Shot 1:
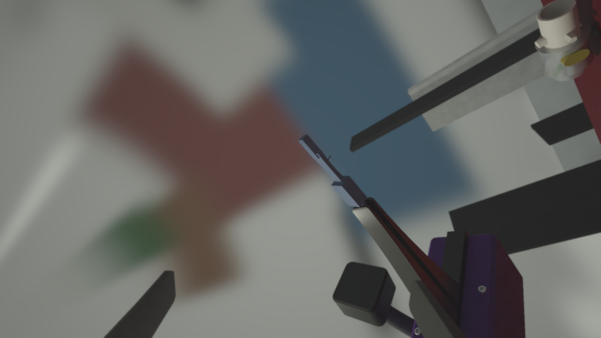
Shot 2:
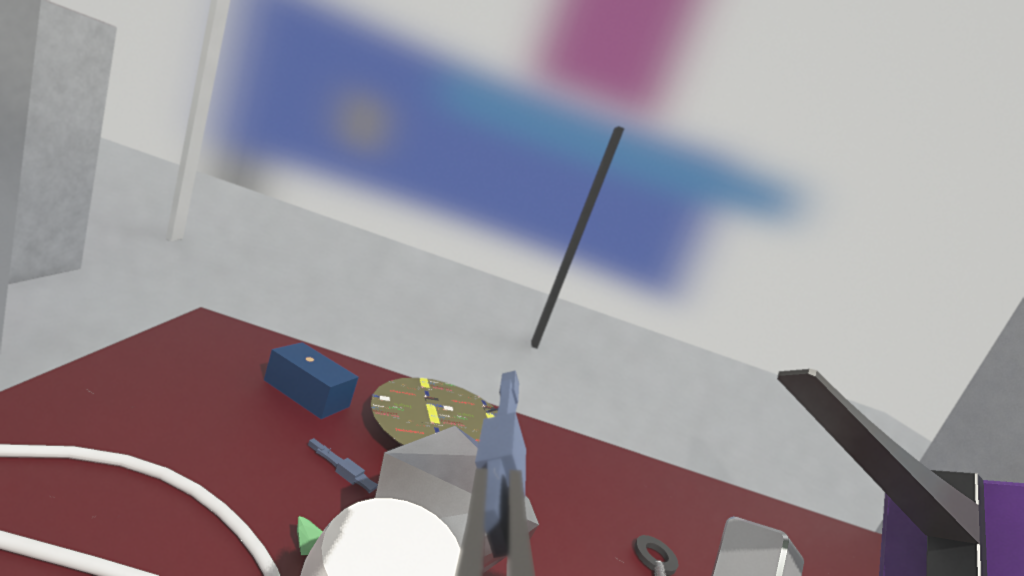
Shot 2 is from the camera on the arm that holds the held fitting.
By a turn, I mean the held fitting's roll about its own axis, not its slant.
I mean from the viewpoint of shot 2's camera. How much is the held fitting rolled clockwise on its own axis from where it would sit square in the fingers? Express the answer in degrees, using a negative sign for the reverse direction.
-17
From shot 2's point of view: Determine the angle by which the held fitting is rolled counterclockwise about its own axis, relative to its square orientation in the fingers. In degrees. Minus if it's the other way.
17
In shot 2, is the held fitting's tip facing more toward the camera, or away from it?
away
